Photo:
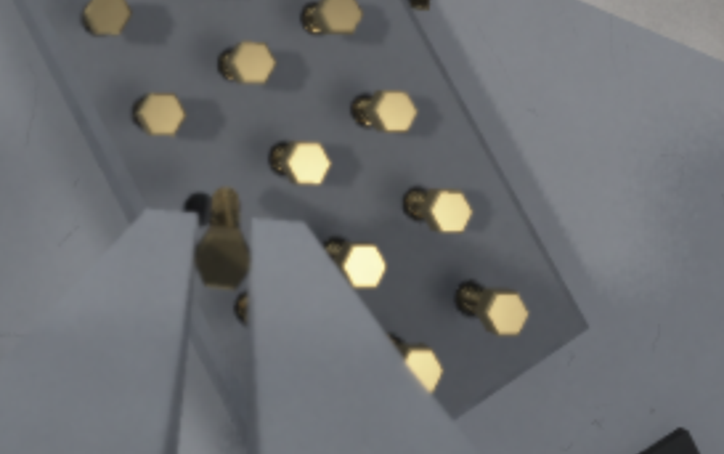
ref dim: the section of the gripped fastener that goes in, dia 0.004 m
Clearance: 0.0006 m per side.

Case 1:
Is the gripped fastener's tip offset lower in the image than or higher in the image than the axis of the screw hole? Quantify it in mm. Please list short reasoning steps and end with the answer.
Tip at [225, 199], screw hole at [200, 209]
Gap along the axis ≈ 13.7 mm
Pushed straight in, it lands at [204, 191]
Its miss has a component of 18.3 px up in the image
Scale that way ≈ 6.58 px/mm
Offset = 18.3 / 6.58 = 2.8 mm
So: Higher, 2.8 mm
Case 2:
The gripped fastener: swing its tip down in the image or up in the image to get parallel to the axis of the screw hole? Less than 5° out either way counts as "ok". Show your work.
Tip at [225, 199]
30 mm back along its center line: [222, 262]
If it were straight, that would be at [288, 224]
The difference has a component of 38.3 px down in the image
At about 8.95 px/mm, that's 38.3 / 8.95 = 4.3 mm
Its tail end leans asin(4.3 / 30) = 8° that way, so its tip points up in the image
So: Down
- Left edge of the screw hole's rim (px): [184, 209]
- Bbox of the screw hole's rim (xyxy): [184, 192, 217, 226]
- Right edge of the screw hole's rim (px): [217, 209]
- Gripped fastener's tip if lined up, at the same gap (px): [221, 219]
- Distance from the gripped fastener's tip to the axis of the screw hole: 2.9 mm
